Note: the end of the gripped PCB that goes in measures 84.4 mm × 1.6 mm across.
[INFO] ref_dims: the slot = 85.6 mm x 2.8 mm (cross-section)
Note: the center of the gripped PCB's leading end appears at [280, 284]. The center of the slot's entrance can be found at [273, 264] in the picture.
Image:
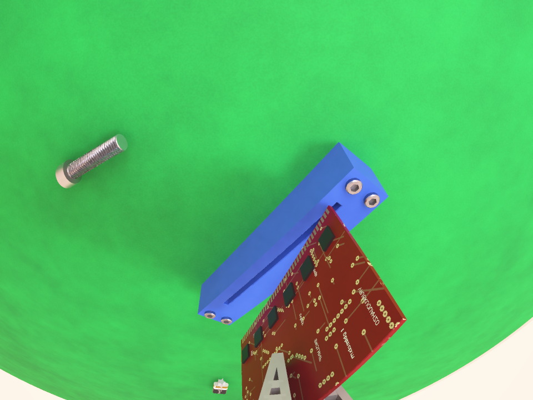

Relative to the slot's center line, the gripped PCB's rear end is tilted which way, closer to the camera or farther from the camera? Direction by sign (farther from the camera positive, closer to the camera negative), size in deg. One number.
-14

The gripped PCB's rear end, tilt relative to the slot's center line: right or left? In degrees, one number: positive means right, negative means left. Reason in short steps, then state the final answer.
Leading end at [280, 284]
50 mm back along its center line: [298, 380]
If it were straight, that would be at [289, 394]
The difference has a component of 9.1 px right
At about 3.02 px/mm, that's 9.1 / 3.02 = 3.0 mm
Its rear end leans asin(3.0 / 50) = 3° that way, so its leading end points left
So: 3

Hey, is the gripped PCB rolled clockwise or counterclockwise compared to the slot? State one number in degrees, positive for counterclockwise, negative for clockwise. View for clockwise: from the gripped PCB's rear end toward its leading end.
10

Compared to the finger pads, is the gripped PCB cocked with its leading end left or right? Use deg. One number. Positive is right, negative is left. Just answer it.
0

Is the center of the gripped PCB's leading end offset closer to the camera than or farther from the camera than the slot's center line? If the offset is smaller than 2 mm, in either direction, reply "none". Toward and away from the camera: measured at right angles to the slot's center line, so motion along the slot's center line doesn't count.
farther

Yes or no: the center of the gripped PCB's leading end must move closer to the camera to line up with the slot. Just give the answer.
yes

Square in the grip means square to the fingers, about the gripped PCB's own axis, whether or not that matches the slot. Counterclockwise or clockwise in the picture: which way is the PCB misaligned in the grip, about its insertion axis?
clockwise

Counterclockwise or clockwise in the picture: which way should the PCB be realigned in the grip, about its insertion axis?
counterclockwise

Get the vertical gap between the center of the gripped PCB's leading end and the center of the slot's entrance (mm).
10.2 mm

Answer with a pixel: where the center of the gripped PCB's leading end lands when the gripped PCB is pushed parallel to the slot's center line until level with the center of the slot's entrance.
[278, 267]
